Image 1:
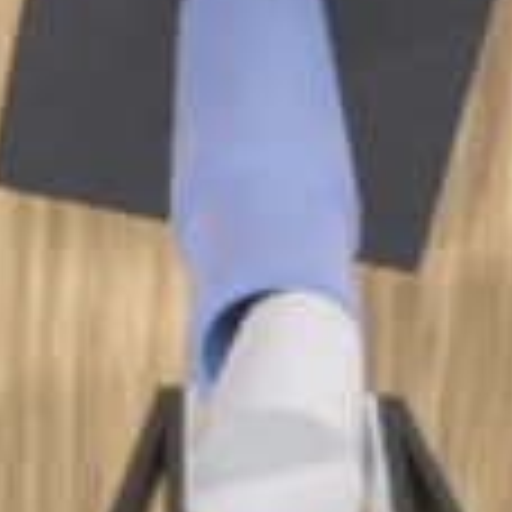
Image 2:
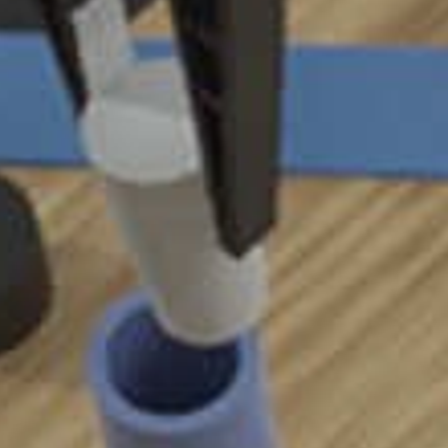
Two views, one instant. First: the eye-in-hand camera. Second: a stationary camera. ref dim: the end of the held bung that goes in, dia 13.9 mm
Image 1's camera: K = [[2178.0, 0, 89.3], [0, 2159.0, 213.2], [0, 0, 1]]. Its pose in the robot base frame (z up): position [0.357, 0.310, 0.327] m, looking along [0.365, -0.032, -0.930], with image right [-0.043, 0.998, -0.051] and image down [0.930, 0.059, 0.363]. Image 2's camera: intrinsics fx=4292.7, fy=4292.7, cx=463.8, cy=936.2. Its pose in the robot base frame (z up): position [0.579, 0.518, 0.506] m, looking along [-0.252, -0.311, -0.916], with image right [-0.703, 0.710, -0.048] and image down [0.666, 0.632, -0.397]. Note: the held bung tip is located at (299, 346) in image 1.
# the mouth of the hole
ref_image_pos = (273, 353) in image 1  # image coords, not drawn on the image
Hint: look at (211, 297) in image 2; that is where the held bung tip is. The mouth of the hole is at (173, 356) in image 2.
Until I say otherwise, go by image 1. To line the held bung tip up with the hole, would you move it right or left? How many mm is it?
Left, 3 mm

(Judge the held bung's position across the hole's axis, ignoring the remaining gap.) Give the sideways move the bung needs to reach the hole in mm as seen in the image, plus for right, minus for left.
-3 mm
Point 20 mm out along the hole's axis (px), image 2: (150, 251)
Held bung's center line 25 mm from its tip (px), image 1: (278, 465)

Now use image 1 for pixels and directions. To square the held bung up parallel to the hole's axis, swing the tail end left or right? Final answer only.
Right

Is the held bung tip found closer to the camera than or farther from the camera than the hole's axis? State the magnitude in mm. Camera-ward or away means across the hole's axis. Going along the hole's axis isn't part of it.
Closer, 4 mm

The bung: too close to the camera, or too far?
Too close
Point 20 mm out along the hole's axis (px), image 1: (279, 444)
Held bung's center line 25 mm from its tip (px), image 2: (164, 142)
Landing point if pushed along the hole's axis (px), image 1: (296, 312)
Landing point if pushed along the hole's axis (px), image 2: (219, 338)

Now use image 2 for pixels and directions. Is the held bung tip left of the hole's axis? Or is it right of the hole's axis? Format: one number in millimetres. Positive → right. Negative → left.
5

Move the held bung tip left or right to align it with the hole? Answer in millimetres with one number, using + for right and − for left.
-5

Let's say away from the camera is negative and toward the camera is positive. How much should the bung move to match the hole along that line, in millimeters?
+1 mm

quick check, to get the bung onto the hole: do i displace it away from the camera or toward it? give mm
toward the camera, 1 mm

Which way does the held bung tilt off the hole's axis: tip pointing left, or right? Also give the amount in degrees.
Right, 4°

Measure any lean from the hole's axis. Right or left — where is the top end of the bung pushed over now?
It is pushed over to the left.
